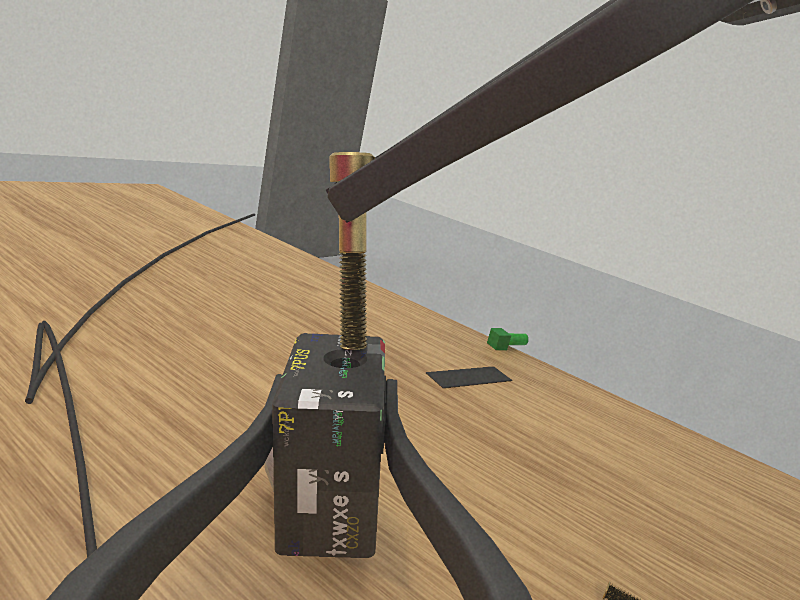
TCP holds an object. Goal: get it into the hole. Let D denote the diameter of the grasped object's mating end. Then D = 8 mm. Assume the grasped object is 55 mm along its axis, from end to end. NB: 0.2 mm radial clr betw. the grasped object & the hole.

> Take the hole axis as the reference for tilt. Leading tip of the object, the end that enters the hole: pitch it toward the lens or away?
Away
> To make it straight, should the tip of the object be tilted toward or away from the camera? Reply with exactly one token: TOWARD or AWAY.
AWAY
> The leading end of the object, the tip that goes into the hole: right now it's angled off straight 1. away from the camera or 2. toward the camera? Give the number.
2
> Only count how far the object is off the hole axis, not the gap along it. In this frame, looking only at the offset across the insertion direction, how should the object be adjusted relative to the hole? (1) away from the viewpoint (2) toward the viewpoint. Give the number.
2
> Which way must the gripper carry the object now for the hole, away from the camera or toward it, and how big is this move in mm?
Toward the camera, 5.9 mm.
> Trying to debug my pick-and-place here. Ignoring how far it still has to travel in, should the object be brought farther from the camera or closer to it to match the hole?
Closer
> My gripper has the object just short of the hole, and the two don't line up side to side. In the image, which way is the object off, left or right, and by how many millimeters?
Right, 2.2 mm
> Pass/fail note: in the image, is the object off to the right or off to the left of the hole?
Off to the right
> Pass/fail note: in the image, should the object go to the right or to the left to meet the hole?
To the left
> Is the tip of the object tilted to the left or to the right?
The tip is tilted to the right.
